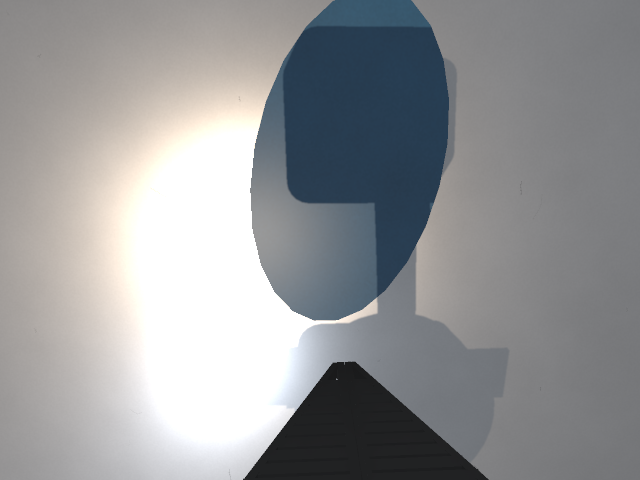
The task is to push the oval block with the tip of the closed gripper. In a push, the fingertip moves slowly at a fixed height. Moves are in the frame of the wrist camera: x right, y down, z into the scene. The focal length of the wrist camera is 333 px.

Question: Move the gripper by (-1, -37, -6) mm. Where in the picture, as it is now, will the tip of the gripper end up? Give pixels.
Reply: (342, 265)

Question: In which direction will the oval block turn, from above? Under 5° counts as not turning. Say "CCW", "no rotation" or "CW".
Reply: no rotation

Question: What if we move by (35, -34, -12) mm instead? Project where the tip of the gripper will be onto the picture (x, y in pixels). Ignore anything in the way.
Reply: (453, 277)
